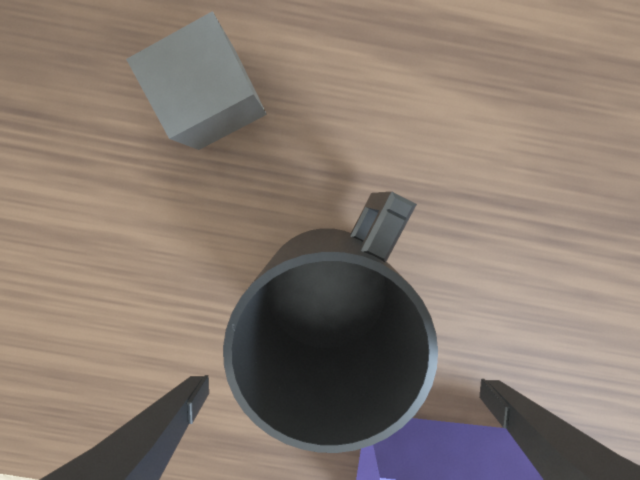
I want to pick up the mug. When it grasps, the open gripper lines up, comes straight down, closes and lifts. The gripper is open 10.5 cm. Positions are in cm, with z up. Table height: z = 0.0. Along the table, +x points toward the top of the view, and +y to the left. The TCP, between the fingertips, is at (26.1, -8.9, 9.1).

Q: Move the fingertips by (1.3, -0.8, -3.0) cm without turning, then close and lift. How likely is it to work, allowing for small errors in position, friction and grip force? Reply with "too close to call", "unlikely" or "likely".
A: unlikely

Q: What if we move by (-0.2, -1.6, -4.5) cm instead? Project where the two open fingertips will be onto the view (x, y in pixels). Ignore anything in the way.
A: (269, 336) and (464, 339)

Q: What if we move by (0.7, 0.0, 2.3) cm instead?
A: (181, 409) and (519, 414)
